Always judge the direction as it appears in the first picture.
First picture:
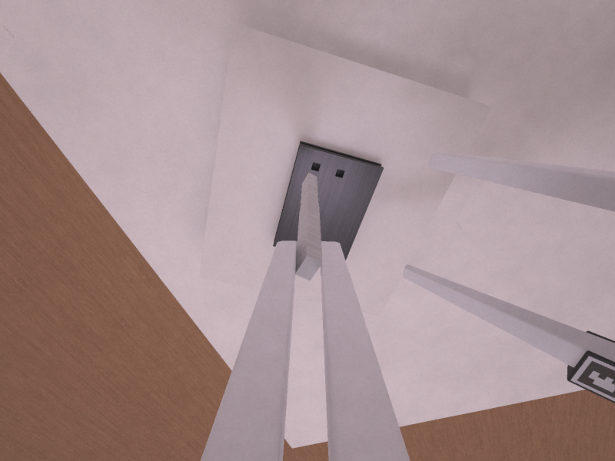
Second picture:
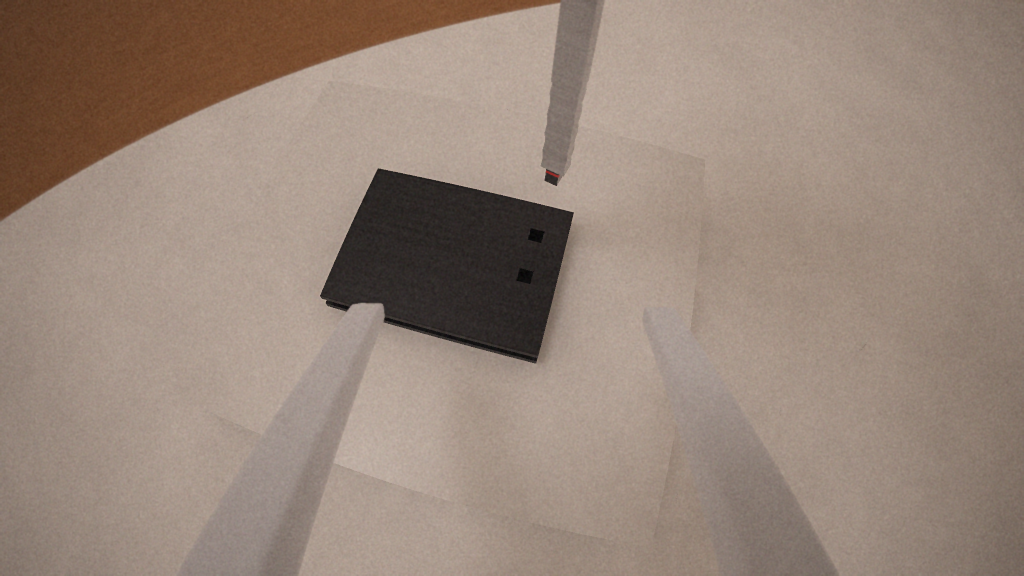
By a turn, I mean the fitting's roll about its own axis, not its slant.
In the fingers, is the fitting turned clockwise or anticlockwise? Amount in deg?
Clockwise, 28°
